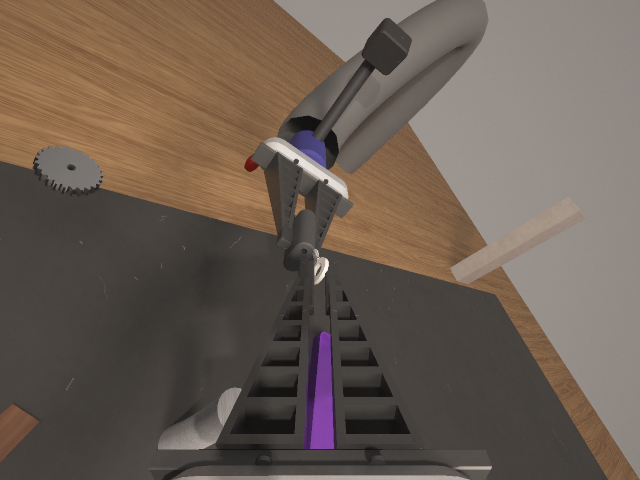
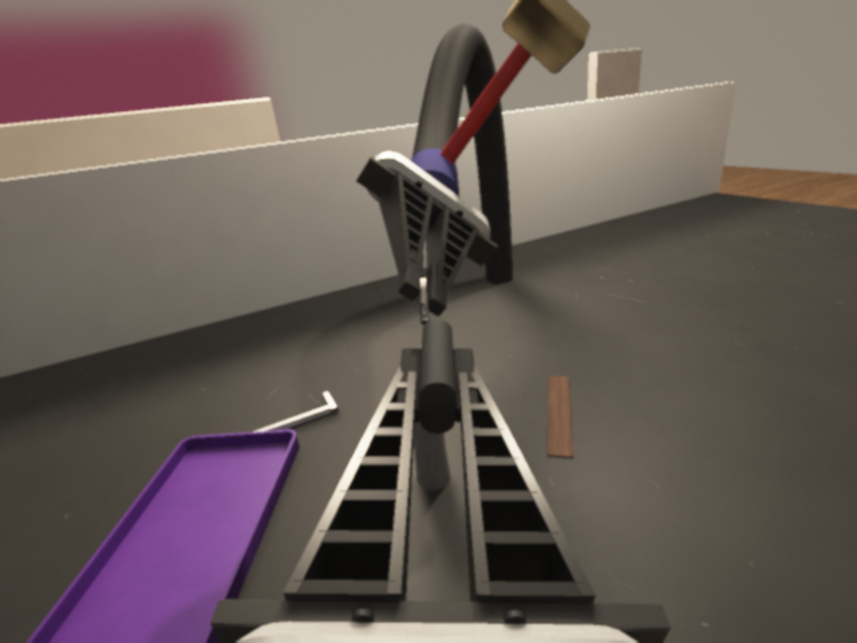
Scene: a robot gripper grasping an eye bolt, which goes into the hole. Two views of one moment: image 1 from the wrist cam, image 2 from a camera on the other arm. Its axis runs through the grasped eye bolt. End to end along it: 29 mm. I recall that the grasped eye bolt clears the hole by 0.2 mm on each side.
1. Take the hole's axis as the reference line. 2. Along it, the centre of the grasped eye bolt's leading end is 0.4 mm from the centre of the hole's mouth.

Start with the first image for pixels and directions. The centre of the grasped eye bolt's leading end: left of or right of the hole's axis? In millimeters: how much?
right, 7.4 mm
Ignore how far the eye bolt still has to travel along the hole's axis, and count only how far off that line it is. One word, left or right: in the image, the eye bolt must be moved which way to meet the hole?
left
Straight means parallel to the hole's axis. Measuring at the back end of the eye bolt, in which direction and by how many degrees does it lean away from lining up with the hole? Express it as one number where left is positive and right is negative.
-6°
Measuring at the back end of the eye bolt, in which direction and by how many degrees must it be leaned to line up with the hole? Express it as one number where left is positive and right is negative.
+6°
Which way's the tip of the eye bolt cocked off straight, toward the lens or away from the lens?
Away
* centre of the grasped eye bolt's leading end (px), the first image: (315, 251)
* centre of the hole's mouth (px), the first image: (303, 251)
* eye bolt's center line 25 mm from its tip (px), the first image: (319, 275)
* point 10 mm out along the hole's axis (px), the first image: (303, 260)
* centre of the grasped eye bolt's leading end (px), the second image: (424, 322)
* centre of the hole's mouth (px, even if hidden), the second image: (438, 330)
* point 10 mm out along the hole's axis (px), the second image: (438, 319)
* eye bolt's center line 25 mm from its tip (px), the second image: (423, 291)
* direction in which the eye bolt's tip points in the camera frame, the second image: [0.04, 0.62, -0.79]
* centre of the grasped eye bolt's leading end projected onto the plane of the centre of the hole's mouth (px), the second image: (424, 322)
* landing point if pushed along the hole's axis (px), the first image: (315, 251)
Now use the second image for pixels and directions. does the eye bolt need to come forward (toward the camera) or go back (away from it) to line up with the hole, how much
back, 4.2 mm
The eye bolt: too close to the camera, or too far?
Too close
